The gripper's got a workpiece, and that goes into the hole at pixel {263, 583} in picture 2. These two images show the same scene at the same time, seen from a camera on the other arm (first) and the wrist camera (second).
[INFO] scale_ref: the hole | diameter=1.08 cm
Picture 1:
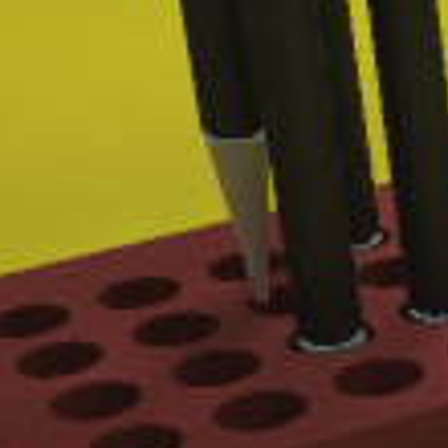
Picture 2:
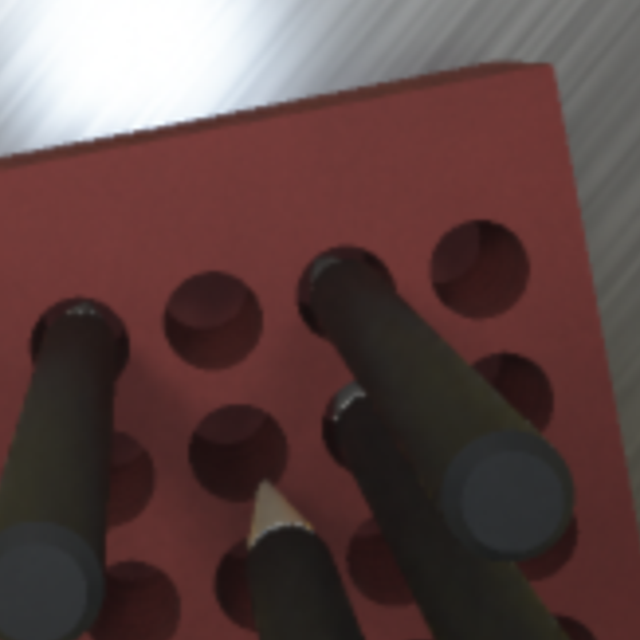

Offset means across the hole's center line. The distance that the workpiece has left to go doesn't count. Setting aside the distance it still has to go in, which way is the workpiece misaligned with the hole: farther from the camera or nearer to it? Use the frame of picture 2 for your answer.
Nearer
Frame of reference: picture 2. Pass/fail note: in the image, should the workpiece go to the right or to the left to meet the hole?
To the left
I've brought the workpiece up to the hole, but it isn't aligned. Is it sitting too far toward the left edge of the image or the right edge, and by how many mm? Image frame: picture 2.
The right edge, 2.8 mm
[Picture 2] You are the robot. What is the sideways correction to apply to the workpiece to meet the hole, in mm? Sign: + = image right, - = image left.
-2.8 mm
